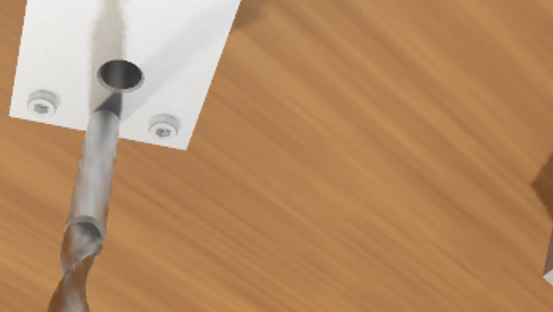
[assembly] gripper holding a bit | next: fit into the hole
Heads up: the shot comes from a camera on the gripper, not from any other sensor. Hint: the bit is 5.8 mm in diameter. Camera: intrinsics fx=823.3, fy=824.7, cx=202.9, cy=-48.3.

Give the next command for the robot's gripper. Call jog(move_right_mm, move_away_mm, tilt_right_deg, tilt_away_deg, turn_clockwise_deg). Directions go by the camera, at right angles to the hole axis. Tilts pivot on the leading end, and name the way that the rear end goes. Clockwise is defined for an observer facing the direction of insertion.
jog(1.5, -11.2, 0, 21, 0)
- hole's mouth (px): (120, 76)
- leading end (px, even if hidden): (104, 122)
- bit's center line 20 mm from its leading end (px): (93, 182)
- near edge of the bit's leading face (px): (106, 111)
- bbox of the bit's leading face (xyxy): [91, 111, 117, 134]
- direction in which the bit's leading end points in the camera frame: [-0.03, -0.27, 0.96]
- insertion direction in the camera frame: [0.03, -0.60, 0.80]
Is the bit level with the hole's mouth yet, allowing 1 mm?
yes
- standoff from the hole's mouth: 0.0010 m
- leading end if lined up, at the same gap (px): (119, 80)
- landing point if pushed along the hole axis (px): (105, 118)
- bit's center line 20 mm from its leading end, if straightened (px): (88, 217)
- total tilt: 21 degrees
